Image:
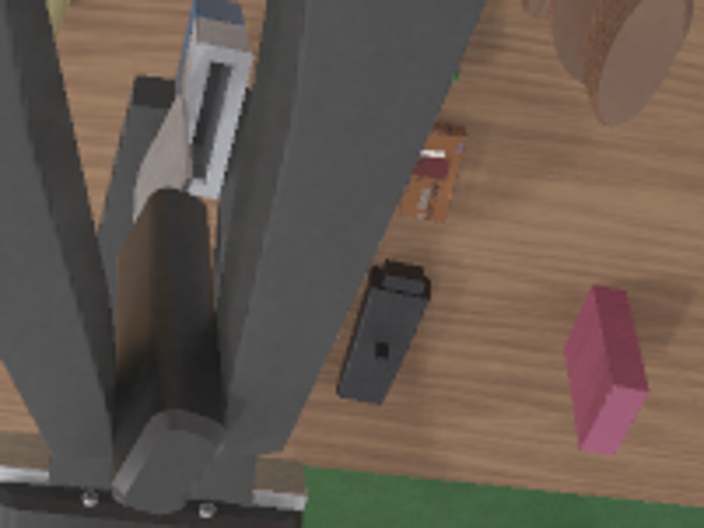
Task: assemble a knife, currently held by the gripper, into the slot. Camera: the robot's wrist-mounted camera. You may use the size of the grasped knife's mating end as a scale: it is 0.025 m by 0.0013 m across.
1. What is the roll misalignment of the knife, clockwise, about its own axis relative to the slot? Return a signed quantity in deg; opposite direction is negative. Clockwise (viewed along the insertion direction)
13
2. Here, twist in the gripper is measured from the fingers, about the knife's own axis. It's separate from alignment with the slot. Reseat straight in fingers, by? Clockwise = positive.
-25°
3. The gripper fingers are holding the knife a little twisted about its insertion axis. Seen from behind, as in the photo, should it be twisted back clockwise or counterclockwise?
Counterclockwise
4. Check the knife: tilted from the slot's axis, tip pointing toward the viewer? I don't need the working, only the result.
Yes
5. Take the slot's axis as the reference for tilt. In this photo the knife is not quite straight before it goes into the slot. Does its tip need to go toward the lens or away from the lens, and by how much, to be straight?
Away from the lens, 8°
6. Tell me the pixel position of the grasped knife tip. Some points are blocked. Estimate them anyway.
(159,132)
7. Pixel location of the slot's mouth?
(208,122)
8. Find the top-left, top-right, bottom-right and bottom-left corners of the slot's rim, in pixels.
(211,62), (233,66), (205,181), (184,177)
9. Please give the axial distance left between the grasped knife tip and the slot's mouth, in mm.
7.3
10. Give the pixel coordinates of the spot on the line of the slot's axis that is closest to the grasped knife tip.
(209,133)
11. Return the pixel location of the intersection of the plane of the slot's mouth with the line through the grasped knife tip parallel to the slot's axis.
(160,122)
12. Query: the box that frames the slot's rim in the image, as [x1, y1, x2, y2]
[184, 62, 233, 181]
